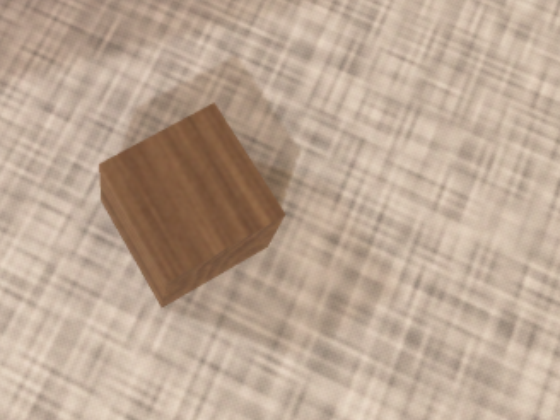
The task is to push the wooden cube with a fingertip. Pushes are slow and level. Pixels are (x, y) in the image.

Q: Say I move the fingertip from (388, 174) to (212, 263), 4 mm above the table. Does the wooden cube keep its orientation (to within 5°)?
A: No.

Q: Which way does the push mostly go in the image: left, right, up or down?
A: left
